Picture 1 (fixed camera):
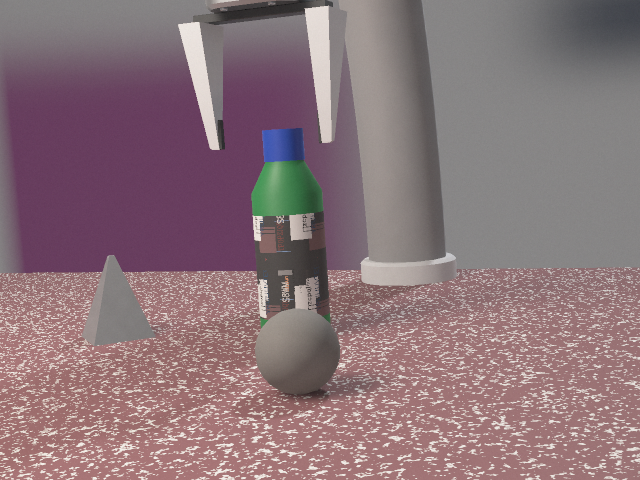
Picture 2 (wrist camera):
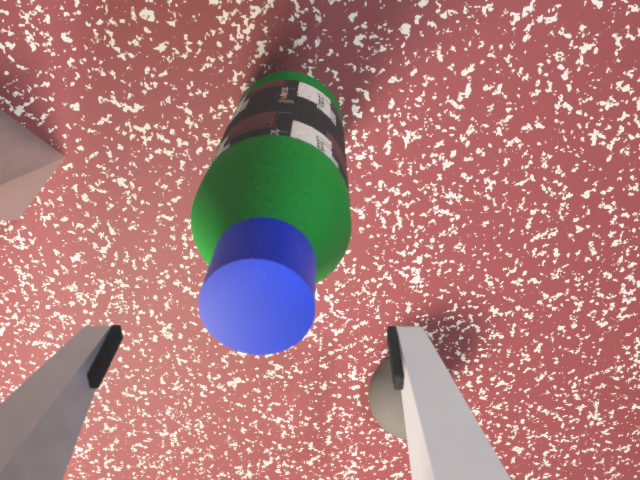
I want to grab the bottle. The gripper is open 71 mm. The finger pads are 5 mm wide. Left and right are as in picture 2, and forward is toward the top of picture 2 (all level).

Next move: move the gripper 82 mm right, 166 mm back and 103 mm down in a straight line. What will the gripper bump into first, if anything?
Nothing
